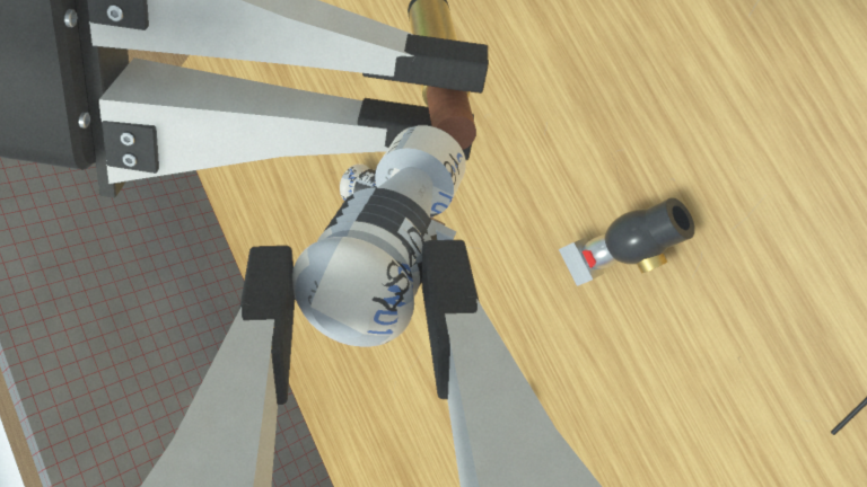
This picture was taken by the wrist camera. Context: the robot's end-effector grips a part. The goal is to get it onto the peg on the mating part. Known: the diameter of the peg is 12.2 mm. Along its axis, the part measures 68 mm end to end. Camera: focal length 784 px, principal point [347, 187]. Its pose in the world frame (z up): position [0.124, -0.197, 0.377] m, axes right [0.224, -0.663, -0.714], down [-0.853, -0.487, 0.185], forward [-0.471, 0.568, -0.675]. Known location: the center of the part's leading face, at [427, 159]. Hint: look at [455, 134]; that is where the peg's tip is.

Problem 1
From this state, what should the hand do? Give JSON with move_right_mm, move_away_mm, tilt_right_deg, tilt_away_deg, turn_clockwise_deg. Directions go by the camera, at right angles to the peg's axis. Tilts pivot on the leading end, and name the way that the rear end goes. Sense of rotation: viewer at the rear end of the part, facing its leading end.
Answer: {"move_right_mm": 9.0, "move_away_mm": -4.0, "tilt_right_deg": 20, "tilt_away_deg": 9, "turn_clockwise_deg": 0}
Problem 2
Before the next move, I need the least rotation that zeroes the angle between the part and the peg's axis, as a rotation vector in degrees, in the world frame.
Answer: [22, -2, 3]
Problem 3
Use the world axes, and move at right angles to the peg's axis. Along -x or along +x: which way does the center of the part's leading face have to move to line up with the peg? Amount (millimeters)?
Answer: +x, 7.5 mm
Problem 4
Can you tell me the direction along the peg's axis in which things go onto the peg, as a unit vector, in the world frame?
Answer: [0.15, 0.76, -0.64]
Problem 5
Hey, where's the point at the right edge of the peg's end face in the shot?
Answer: [476, 130]
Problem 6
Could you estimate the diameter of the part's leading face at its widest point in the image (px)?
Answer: 78 px
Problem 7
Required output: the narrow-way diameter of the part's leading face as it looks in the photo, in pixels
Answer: 64 px
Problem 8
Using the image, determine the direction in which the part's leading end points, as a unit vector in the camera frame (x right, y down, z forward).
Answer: [0.36, -0.52, 0.77]
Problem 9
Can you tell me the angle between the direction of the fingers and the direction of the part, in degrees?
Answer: 22°
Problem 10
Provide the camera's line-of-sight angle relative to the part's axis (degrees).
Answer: 34°
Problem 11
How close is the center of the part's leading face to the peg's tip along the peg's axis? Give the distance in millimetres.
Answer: 4.3 mm
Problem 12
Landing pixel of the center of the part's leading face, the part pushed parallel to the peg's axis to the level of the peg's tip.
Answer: [426, 151]
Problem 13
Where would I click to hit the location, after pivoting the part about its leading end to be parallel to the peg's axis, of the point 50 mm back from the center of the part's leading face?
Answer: [447, 284]
